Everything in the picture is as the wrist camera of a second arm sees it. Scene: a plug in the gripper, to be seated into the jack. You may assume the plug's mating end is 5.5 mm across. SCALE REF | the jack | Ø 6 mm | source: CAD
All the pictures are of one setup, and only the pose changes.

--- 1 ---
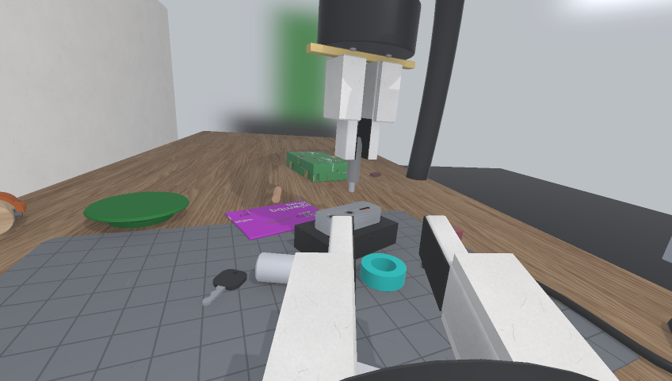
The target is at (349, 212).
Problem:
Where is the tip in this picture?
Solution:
(351, 191)

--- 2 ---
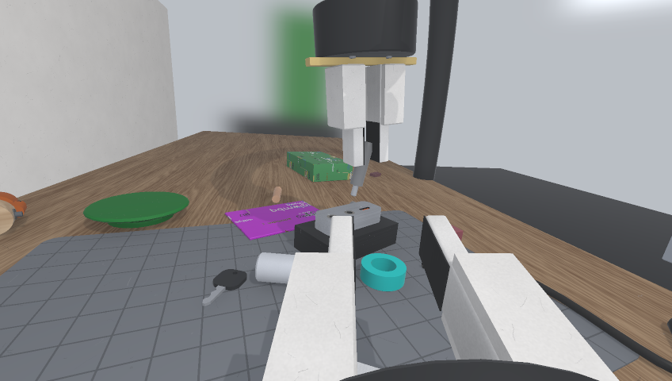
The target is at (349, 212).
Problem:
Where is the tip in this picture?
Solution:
(353, 195)

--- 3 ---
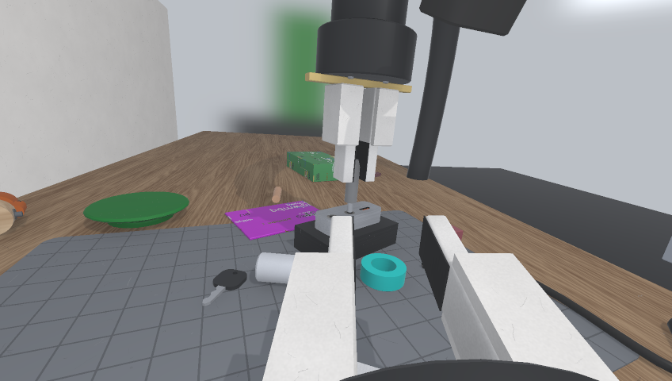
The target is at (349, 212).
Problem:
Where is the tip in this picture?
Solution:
(349, 212)

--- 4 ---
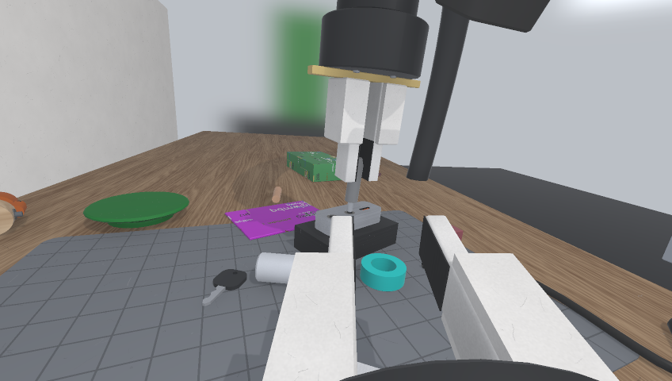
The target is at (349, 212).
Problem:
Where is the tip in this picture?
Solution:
(349, 211)

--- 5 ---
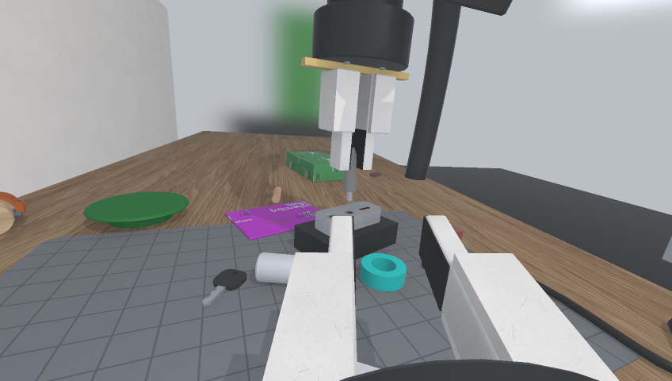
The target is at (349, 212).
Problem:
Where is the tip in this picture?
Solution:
(349, 200)

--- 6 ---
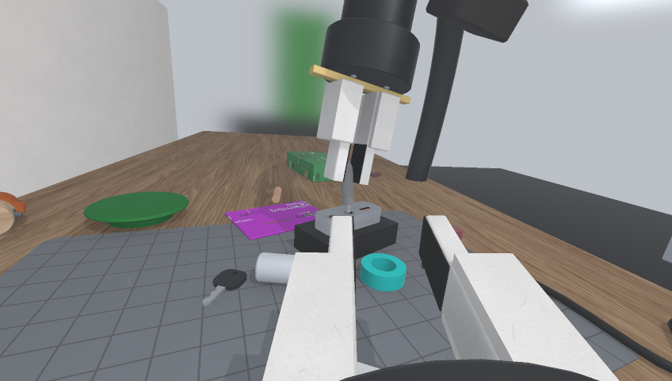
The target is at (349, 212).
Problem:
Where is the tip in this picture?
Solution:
(348, 212)

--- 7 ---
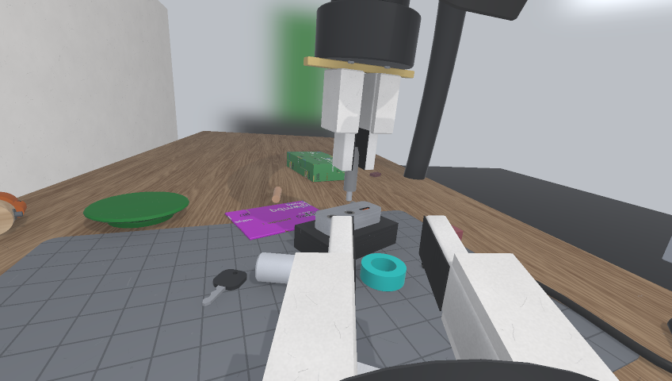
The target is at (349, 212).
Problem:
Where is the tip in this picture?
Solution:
(348, 200)

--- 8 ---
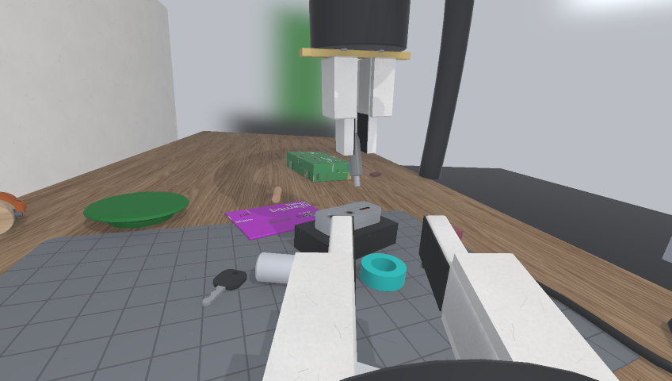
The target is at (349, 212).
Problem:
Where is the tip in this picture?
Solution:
(357, 186)
